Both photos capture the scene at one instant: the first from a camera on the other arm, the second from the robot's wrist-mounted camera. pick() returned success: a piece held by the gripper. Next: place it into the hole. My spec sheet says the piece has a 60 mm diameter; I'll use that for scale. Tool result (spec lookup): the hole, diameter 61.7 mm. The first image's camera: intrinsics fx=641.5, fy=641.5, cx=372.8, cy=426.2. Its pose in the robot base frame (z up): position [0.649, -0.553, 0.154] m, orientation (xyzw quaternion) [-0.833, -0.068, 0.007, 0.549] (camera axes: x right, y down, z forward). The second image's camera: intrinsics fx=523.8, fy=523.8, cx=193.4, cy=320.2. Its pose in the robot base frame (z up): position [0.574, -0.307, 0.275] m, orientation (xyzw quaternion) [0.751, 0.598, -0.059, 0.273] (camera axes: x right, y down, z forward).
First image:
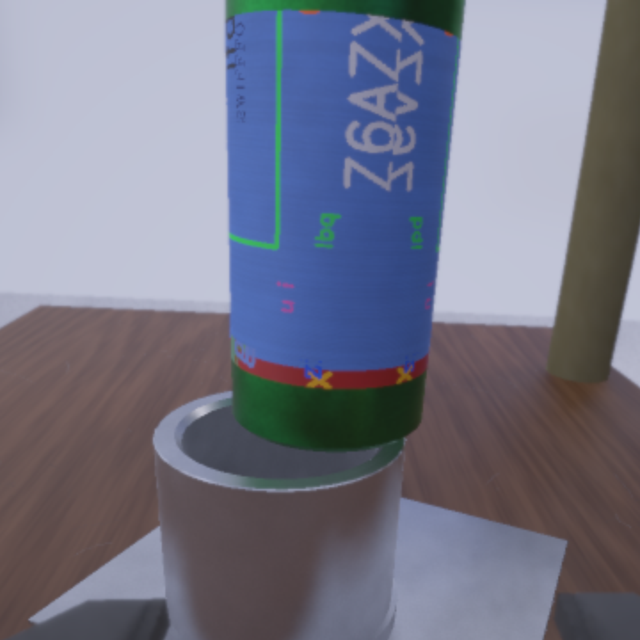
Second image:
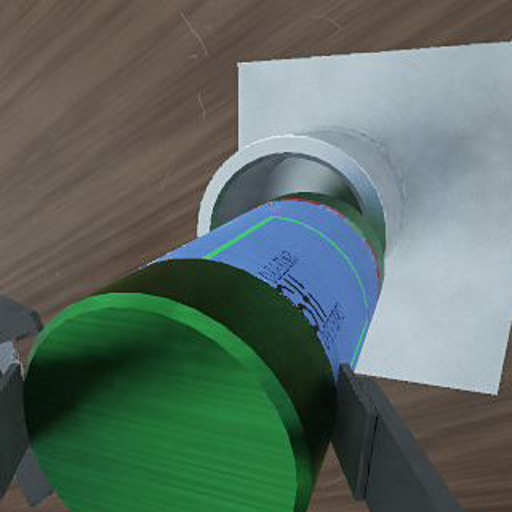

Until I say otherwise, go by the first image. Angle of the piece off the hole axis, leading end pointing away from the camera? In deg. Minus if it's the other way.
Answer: -1
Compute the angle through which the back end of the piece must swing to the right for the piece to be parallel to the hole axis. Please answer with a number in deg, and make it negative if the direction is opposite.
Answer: 0
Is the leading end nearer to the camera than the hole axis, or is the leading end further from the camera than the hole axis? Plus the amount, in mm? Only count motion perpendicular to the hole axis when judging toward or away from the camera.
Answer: Further, 3.4 mm
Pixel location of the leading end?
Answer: [328, 414]
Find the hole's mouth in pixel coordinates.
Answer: [282, 429]
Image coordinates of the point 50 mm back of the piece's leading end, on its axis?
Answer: [334, 254]
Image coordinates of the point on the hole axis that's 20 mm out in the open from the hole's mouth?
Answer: [283, 369]
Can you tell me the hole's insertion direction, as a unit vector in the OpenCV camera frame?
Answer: [-0.06, 0.92, 0.40]
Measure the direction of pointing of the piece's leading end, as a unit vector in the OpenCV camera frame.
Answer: [-0.07, 0.92, 0.39]
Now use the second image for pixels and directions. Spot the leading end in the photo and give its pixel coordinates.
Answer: [305, 268]
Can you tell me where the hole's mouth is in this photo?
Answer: [284, 237]
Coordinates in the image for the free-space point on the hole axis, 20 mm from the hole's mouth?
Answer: [270, 248]
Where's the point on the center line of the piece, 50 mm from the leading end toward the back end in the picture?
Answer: [269, 309]
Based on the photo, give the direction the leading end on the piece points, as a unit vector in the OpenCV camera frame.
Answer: [0.40, -0.34, 0.85]
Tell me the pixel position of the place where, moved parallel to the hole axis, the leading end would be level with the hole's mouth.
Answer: [307, 265]
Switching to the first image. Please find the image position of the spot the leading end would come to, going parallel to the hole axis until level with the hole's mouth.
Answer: [327, 426]
